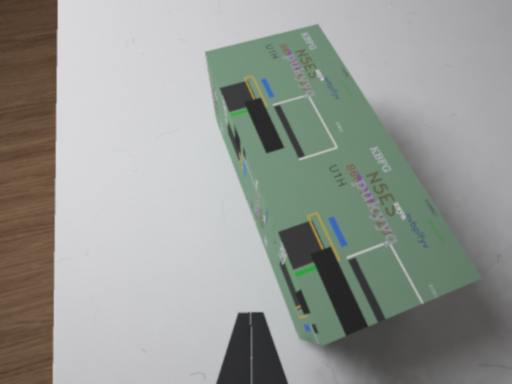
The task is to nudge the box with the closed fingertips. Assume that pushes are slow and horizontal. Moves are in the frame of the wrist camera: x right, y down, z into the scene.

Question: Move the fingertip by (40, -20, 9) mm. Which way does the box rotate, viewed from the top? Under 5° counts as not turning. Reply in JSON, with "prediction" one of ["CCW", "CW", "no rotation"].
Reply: {"prediction": "CCW"}

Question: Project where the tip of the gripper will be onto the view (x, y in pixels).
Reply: (339, 271)

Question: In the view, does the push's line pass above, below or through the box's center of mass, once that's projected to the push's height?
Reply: Below it

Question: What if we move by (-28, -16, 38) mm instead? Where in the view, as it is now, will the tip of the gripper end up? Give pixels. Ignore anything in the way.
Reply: (201, 263)

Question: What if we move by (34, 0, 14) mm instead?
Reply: (325, 311)
